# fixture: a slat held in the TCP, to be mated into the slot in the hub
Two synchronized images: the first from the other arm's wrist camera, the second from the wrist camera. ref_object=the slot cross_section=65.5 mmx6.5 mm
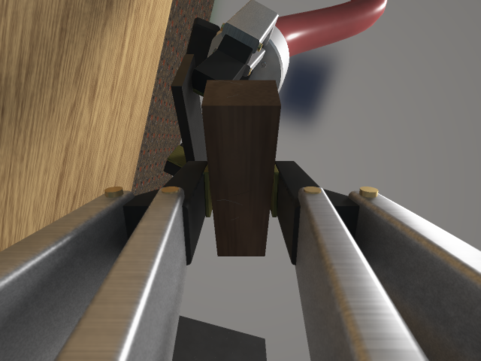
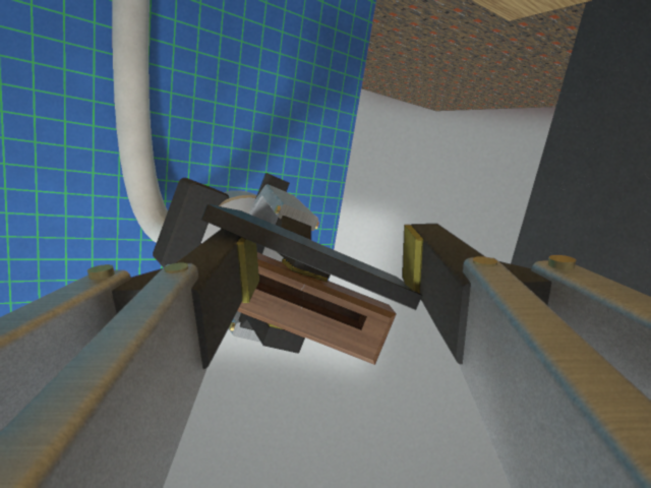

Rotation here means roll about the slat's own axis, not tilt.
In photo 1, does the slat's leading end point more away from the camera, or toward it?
Toward
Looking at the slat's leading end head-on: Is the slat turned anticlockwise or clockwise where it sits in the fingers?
Anticlockwise
